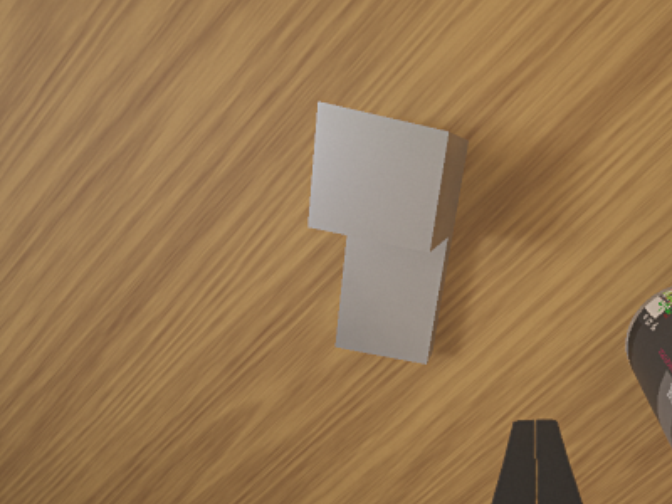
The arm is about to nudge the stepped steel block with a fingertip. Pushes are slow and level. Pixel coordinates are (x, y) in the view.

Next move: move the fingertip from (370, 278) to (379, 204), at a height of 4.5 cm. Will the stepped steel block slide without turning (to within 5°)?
Yes.
